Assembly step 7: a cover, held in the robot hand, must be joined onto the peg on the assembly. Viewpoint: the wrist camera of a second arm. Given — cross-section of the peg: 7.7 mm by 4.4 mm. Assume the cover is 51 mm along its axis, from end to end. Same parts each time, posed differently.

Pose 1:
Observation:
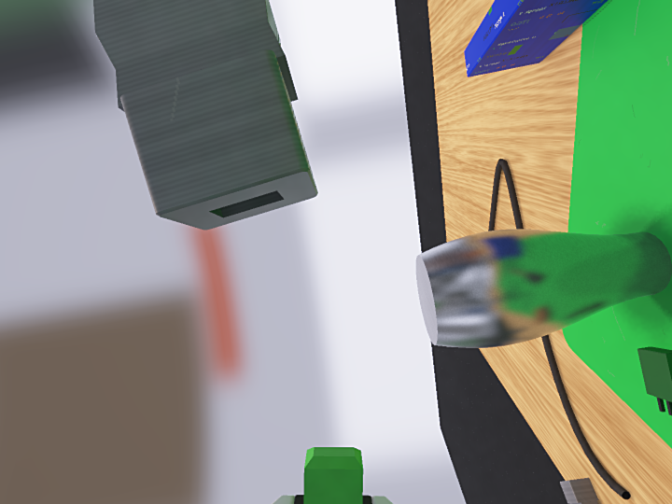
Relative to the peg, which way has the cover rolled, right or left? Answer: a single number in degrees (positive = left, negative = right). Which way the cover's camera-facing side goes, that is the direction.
1
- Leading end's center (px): (248, 205)

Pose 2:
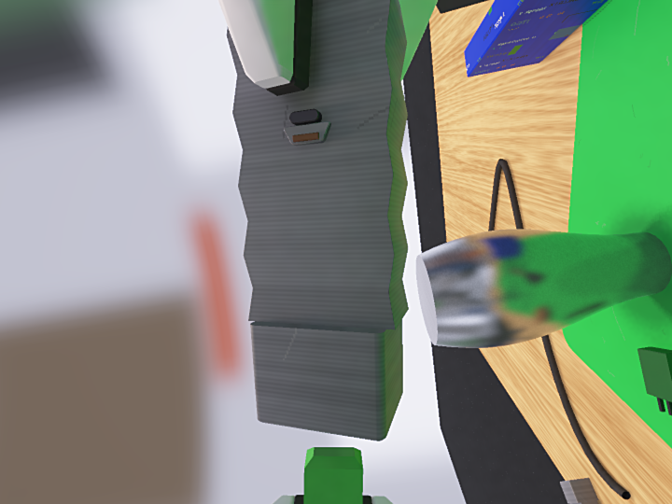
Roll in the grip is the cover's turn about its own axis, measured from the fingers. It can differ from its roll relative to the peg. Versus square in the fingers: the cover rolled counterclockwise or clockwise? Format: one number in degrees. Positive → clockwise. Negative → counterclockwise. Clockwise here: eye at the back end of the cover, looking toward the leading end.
-13
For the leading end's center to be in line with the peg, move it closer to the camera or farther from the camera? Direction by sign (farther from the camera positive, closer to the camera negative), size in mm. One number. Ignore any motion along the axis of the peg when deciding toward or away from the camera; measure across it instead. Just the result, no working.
-1.8
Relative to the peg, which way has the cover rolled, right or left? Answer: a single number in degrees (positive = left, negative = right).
20
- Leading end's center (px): (334, 405)

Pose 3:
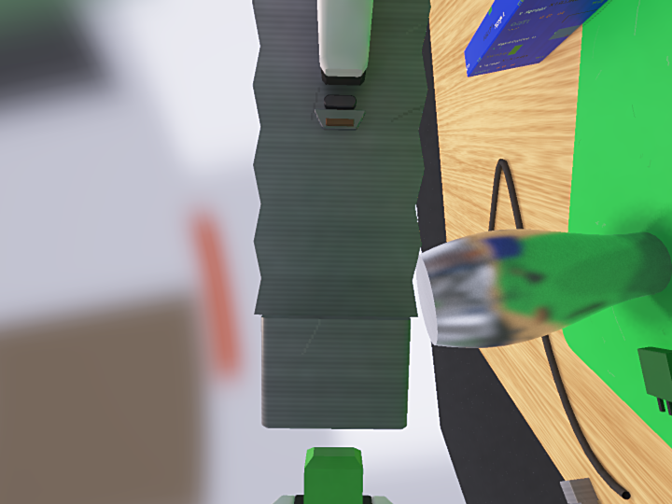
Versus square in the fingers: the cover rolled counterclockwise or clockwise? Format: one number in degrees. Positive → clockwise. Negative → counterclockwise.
0
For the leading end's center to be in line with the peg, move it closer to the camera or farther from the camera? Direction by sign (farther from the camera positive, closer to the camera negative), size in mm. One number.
0.0
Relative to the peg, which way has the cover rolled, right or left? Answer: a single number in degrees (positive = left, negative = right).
0
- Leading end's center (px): (334, 403)

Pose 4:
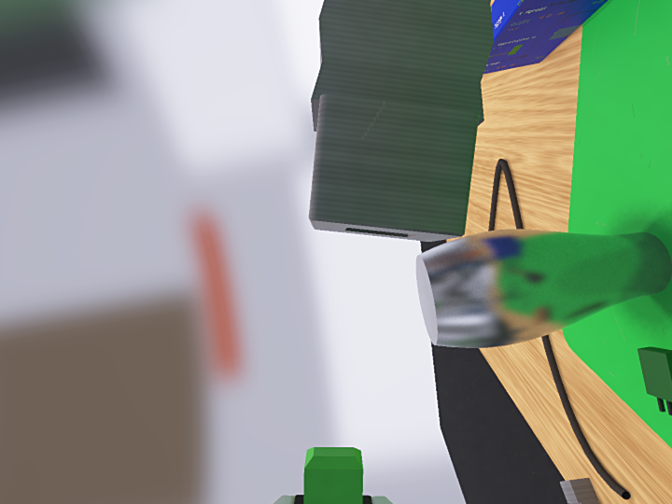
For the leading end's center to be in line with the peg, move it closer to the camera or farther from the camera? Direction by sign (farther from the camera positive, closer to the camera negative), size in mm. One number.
0.8
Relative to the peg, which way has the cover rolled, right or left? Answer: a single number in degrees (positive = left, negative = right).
-2
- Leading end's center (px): (379, 232)

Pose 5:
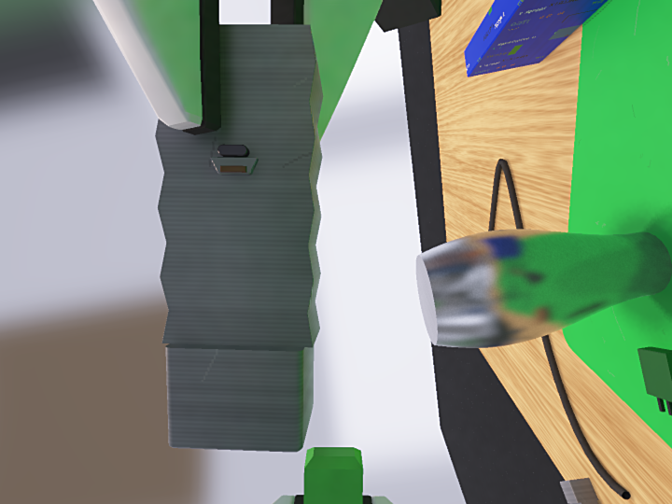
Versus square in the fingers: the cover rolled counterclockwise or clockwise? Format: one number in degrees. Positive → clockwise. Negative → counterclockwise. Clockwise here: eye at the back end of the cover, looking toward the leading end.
-28
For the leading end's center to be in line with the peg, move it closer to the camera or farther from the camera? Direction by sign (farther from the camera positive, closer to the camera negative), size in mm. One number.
-4.6
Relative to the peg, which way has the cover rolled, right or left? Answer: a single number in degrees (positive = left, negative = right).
3
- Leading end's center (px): (249, 424)

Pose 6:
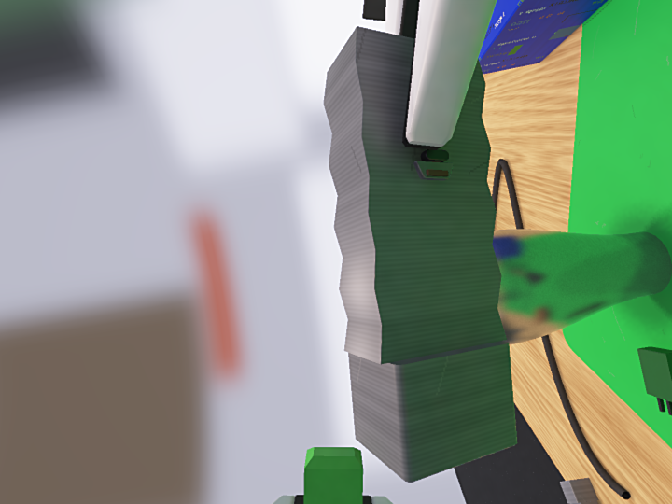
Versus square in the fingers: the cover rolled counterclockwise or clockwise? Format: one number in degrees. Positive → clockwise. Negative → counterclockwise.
-24
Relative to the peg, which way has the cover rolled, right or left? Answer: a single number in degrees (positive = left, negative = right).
-23
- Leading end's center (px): (432, 441)

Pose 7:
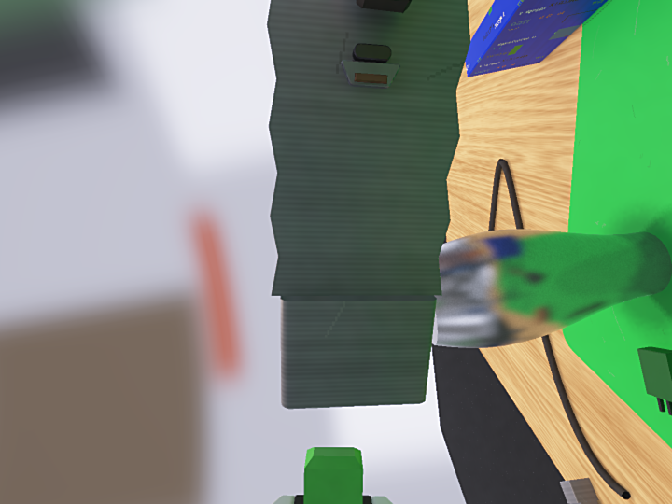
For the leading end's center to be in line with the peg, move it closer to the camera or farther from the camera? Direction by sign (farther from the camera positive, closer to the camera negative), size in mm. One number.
-0.1
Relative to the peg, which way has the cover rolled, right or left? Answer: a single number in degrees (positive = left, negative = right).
-6
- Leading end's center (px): (348, 377)

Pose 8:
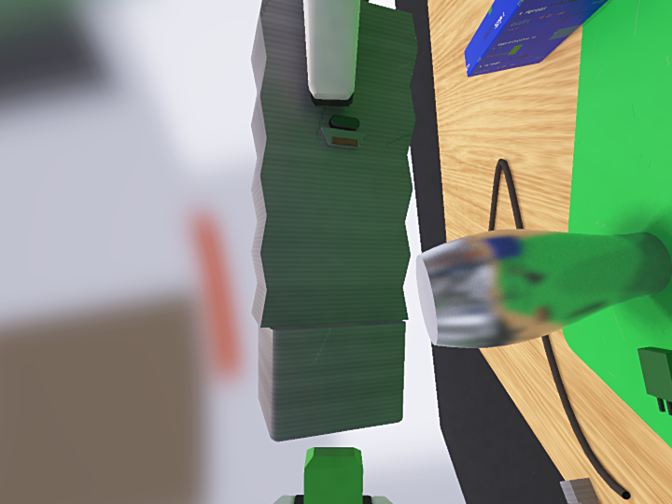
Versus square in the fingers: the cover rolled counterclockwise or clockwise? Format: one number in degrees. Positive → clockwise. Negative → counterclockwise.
-19
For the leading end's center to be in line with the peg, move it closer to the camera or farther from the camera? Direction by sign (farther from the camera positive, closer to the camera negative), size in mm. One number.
-1.5
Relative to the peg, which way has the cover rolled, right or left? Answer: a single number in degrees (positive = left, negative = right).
-19
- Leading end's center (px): (326, 409)
